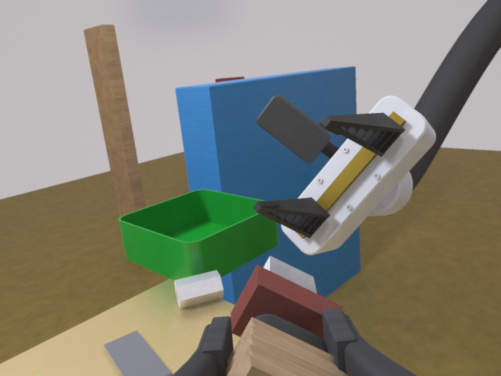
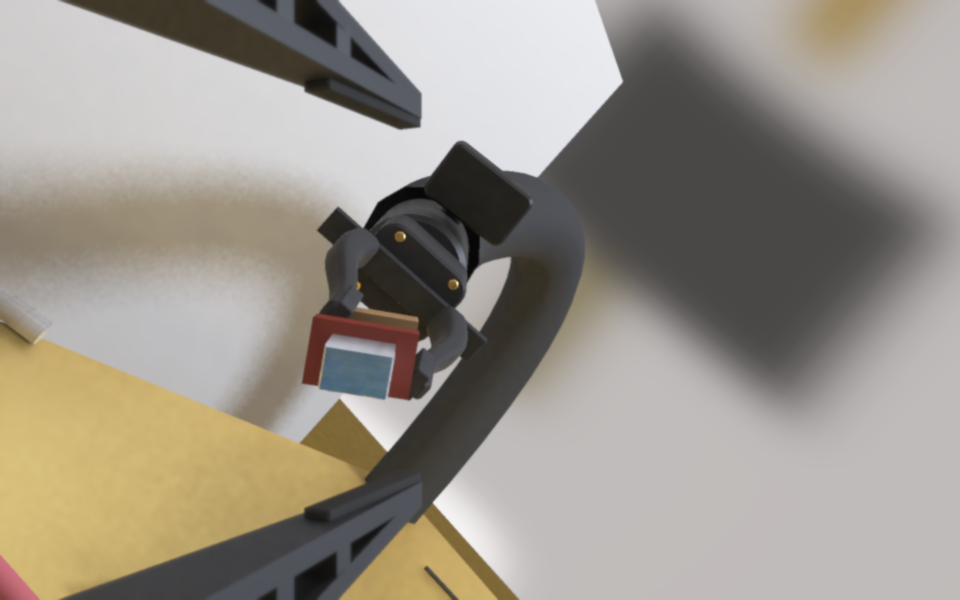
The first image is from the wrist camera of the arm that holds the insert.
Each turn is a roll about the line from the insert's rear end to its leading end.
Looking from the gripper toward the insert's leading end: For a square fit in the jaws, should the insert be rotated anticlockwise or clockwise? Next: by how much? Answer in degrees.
31.9° anticlockwise
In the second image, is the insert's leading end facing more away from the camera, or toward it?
Toward
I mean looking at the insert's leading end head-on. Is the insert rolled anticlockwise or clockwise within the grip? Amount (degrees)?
31.9° anticlockwise
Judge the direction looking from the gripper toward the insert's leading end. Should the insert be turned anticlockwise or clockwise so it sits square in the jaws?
Anticlockwise
